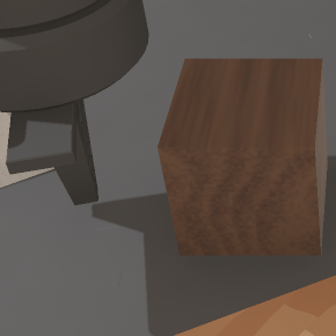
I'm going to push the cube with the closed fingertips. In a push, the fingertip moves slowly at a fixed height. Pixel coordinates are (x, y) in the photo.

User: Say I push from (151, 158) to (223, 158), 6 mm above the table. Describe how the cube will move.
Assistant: It slides, and turns clockwise by about 10° (seen from above).
